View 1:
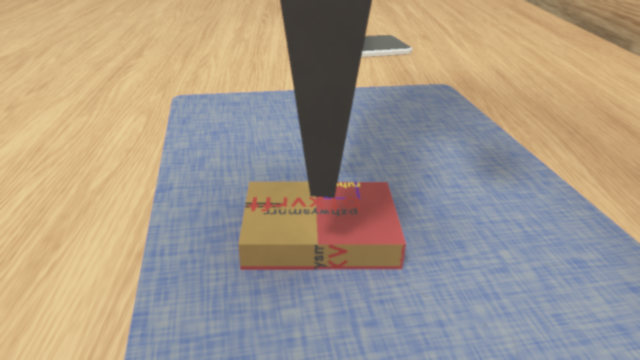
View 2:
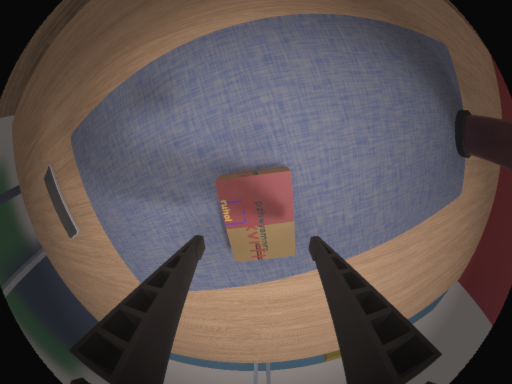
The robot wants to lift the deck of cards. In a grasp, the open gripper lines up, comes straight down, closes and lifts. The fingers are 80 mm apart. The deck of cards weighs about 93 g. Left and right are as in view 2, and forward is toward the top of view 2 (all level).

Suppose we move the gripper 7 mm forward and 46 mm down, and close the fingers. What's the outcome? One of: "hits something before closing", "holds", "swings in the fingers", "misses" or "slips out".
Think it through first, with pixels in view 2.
Open fingertips: [216, 208] and [298, 208]
Their height above the table: 11 mm
Way in: clear.
The fingers overlap it by 8 mm from their tips.
Width at the pads: 68 mm
Once gripped, the pads press on it about 10° from head-on.
Weight: about 93 g
Center of mass: [259, 218], 12 mm horizontally from the middle of where it's gripped
The pads can hold that.
Answer: holds

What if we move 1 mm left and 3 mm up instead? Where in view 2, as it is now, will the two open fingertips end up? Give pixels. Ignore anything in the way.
[202, 244] and [308, 245]
